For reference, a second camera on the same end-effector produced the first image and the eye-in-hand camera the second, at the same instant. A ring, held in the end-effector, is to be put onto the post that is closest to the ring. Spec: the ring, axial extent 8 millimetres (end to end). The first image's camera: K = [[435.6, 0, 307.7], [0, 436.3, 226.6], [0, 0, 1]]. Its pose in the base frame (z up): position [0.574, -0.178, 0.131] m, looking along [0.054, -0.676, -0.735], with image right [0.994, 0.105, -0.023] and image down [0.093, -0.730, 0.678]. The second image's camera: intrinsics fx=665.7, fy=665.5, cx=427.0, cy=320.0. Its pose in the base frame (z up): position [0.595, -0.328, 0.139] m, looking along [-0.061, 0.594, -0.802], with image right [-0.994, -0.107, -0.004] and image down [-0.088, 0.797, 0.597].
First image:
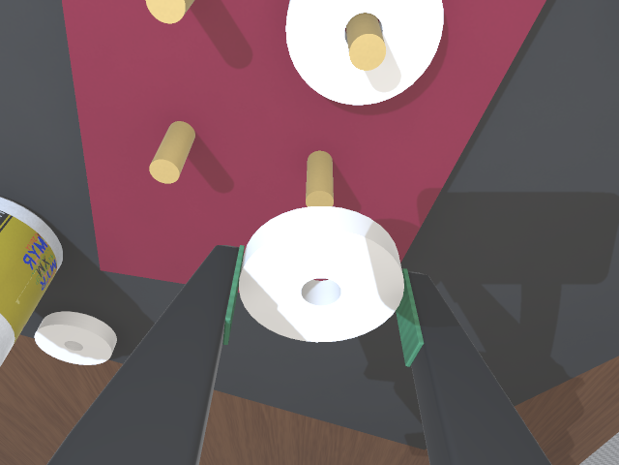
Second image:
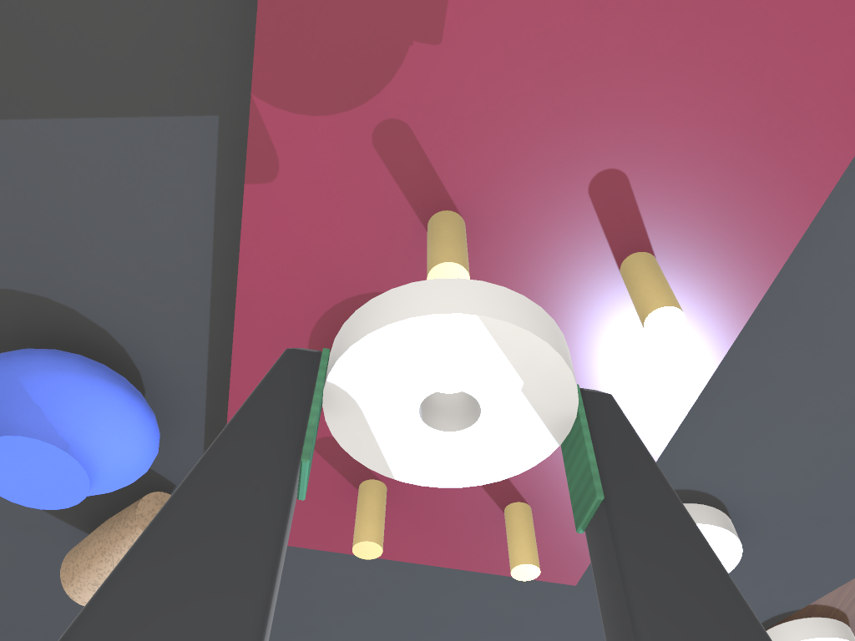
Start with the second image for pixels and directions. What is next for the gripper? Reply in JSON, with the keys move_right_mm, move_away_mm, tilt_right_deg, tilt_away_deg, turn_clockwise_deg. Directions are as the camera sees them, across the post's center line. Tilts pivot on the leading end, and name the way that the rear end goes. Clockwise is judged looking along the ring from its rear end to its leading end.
{"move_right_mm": 0.4, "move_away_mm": -0.5, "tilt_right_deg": 1, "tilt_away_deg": -3, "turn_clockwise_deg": 0}
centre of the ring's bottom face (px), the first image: (320, 267)
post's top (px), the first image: (319, 201)
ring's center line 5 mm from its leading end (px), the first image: (321, 282)
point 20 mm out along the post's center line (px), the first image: (319, 250)
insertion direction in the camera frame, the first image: [0.02, -0.68, 0.74]
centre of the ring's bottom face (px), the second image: (449, 373)
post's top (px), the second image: (448, 280)
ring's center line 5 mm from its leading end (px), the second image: (449, 396)
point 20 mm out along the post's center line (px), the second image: (450, 345)
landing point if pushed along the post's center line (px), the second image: (446, 282)
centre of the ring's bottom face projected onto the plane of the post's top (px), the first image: (321, 200)
